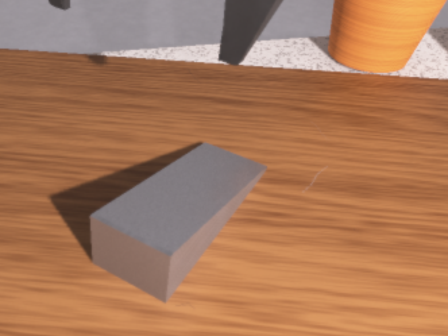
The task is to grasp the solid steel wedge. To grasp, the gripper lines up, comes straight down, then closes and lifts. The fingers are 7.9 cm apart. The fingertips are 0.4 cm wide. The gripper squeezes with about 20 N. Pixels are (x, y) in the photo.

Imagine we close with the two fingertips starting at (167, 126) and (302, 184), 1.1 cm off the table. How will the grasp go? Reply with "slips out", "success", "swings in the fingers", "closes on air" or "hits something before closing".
closes on air
